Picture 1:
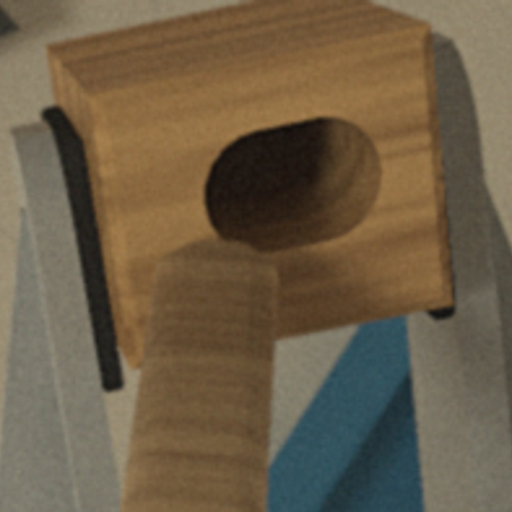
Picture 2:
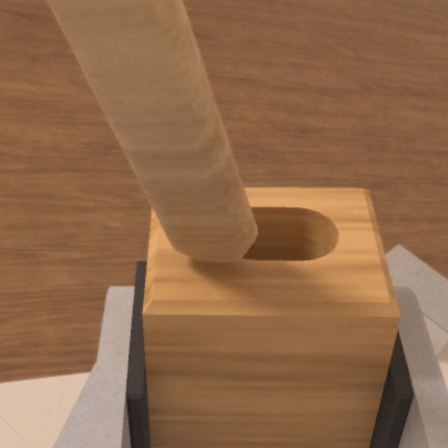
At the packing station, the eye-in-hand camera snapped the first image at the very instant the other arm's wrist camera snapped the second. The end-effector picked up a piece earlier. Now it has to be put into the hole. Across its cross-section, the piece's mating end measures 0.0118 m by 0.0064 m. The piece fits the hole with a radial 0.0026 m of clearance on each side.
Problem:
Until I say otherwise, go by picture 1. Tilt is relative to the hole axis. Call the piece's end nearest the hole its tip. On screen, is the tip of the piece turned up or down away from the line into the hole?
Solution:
up
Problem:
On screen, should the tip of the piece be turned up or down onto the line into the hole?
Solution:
down
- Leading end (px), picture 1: x=218, y=258
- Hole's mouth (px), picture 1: x=292, y=186
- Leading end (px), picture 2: x=219, y=250
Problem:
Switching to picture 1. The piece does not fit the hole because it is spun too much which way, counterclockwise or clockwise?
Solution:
clockwise
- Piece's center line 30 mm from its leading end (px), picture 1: x=200, y=434
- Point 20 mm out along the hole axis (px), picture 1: x=339, y=225
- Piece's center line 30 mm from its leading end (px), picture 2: x=153, y=92
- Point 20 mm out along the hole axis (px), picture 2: x=288, y=106
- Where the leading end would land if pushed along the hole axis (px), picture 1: x=216, y=256
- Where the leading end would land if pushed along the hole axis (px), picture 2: x=219, y=256
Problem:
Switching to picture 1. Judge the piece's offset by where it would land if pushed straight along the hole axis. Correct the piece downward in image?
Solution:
No
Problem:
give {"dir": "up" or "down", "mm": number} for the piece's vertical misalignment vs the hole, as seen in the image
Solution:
{"dir": "down", "mm": 6.5}
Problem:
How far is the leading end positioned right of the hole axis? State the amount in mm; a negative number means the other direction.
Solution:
-6.9
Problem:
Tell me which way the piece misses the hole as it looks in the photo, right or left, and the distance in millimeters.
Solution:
Left, 6.9 millimeters
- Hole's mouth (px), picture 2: x=277, y=232
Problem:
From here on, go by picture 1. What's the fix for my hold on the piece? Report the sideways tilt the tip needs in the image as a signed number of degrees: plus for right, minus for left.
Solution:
-10.8°
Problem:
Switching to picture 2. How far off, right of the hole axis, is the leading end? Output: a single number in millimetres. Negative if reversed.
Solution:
-7.6
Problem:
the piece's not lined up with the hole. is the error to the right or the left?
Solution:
to the left
